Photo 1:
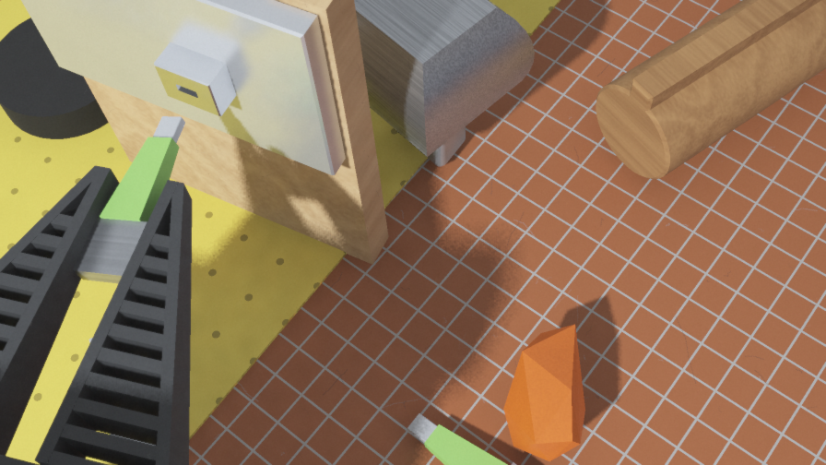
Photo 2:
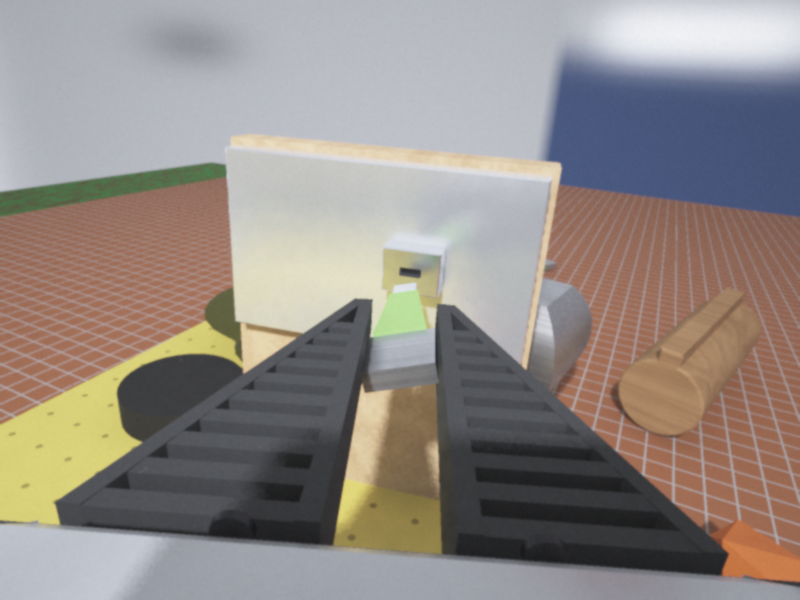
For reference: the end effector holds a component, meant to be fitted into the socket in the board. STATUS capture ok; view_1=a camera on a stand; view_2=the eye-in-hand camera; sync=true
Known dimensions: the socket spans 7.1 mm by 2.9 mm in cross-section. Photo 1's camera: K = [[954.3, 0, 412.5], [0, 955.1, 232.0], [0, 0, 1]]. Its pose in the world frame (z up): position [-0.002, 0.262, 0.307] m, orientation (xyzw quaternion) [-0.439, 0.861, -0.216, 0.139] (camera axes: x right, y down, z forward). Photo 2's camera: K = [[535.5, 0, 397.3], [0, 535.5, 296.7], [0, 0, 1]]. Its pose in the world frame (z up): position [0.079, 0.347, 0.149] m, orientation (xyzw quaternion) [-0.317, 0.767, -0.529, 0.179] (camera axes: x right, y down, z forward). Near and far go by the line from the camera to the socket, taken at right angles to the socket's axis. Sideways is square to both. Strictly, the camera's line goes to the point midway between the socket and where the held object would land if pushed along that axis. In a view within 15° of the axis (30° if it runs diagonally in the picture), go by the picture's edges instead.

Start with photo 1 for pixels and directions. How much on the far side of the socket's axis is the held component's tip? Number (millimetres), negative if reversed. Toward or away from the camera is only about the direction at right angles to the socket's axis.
+1.0
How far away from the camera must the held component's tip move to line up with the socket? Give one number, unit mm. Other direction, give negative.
-1.0
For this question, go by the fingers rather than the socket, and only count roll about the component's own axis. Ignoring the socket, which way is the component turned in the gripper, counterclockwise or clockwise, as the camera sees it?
It's turned counterclockwise in the gripper.
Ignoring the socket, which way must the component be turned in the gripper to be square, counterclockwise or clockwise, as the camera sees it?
It must be turned clockwise in the gripper.
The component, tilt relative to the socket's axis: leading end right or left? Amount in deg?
10° left
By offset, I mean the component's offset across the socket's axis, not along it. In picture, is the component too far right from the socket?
Yes
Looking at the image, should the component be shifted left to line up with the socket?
Yes
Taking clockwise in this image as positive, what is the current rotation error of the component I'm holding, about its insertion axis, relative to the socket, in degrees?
-14°
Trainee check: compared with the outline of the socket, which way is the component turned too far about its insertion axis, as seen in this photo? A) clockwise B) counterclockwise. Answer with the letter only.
B
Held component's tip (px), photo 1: (174, 119)
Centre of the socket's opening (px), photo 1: (187, 91)
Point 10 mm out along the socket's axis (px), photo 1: (167, 116)
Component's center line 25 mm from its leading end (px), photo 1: (140, 192)
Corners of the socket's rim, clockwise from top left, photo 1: (175, 84), (196, 92), (198, 98), (178, 90)
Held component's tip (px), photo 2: (405, 288)
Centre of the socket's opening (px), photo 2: (410, 272)
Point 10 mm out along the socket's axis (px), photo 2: (402, 283)
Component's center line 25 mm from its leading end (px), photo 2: (403, 324)
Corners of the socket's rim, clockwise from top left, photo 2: (399, 266), (421, 270), (420, 278), (398, 275)
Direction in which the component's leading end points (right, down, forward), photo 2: [0.04, -0.39, 0.92]
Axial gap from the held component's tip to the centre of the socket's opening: 9.1 mm
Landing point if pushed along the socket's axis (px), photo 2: (412, 278)
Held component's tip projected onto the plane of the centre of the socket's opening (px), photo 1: (191, 96)
